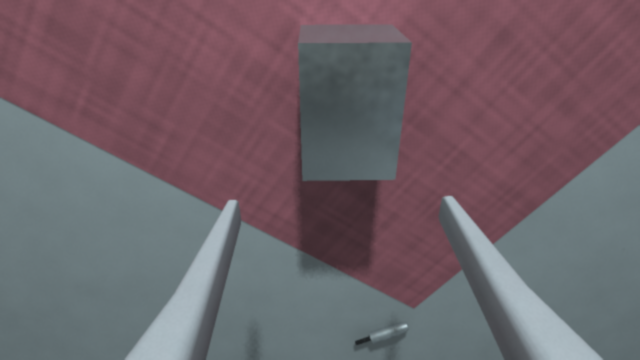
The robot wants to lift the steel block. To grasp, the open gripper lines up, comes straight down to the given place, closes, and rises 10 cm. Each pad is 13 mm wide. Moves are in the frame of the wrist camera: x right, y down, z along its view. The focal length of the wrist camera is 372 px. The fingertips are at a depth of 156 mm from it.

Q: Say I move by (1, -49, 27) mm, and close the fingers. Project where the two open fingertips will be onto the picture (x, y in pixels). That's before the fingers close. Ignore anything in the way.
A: (254, 107) and (425, 104)

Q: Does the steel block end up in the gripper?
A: Yes.
